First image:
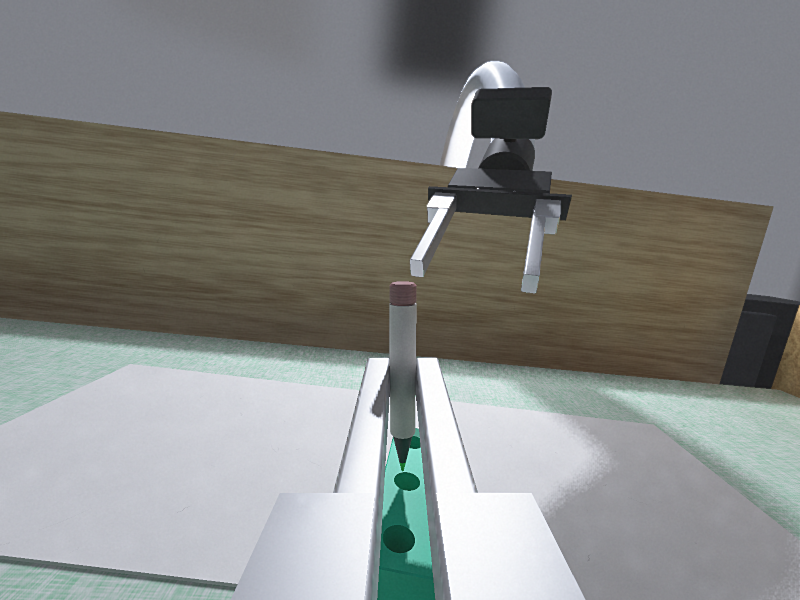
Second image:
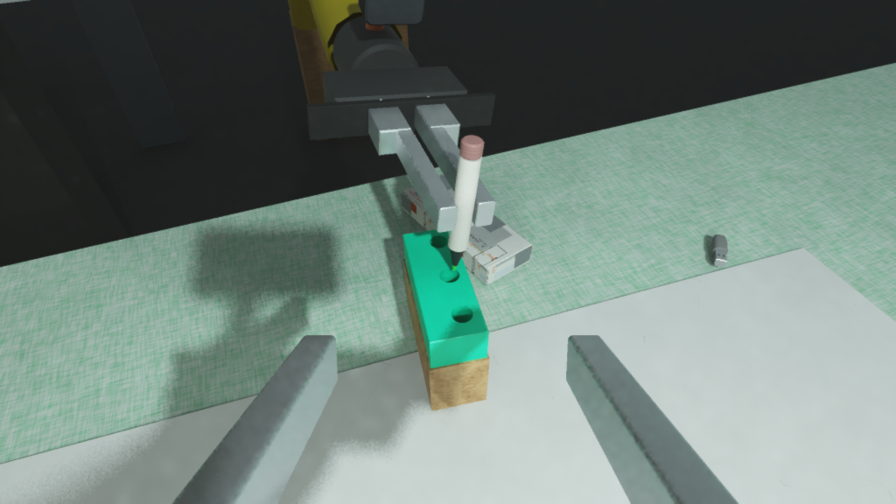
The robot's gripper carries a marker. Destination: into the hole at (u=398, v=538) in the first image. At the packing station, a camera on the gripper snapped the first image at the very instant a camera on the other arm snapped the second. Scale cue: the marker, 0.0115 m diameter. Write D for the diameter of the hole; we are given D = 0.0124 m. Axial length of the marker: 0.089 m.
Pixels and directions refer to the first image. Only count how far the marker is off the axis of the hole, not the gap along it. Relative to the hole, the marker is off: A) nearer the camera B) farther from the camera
B

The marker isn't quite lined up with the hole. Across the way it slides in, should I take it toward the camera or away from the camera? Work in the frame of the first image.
toward

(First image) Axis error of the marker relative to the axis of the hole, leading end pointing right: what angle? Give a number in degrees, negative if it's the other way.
6
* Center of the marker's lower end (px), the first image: (402, 470)
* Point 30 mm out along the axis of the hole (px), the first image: (407, 468)
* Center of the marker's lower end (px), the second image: (454, 270)
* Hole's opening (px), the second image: (438, 241)
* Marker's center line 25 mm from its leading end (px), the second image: (458, 238)
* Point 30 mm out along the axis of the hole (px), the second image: (437, 205)
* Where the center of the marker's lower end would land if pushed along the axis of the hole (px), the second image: (454, 275)
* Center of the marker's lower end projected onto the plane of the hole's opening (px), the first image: (401, 478)

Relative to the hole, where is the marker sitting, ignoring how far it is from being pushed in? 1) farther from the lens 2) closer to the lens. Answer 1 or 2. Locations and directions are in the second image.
2

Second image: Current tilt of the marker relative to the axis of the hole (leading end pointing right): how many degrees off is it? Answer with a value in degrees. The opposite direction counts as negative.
-6

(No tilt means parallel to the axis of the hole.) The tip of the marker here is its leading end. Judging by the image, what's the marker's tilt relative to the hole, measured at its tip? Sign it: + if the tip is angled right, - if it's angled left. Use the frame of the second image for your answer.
-6°

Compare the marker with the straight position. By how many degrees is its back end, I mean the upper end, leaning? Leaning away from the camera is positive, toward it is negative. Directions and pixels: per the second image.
+2°

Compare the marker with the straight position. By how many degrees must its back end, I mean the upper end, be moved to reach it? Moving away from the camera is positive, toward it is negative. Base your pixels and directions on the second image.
-2°
